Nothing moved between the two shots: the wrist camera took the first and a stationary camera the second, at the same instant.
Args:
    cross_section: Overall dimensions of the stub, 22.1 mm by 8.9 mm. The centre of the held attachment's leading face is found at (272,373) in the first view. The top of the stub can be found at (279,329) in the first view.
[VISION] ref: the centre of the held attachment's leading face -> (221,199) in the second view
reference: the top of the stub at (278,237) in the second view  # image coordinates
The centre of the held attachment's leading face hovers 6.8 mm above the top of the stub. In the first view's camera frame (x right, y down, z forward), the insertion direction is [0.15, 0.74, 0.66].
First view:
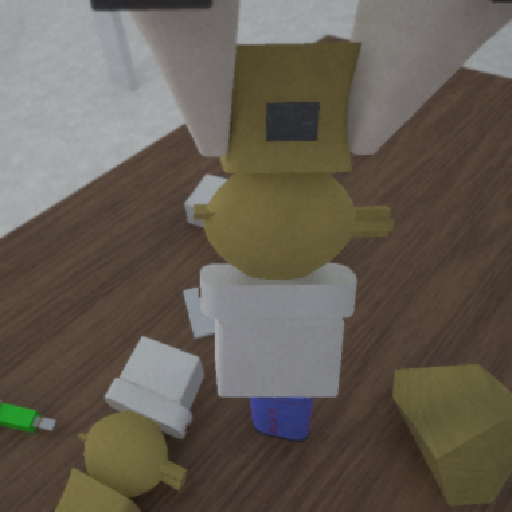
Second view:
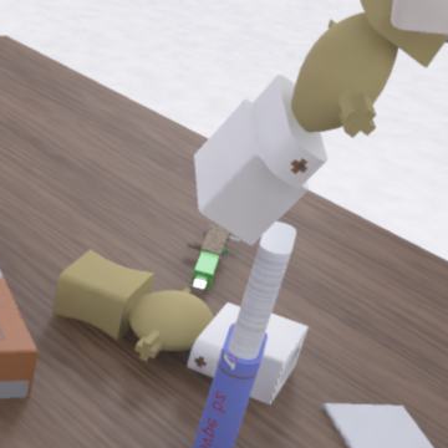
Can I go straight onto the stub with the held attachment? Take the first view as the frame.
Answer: Not yet. Tilt the held attachment's back end 4° left and 27° towards the camera, pivoting on its bottom. Twist it 16° clockwise, as seen from its back end. Move the held attachment 2.5 mm right and 18.1 mm away from the camera. Then push it straight on.
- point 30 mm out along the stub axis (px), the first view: (278,273)
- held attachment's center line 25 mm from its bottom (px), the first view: (275,296)
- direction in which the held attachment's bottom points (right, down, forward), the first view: [0.02, 0.96, 0.27]
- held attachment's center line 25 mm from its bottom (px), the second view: (283,134)
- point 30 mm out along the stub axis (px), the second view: (309,137)
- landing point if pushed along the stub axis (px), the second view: (215,221)
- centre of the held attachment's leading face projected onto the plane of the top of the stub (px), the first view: (272,384)
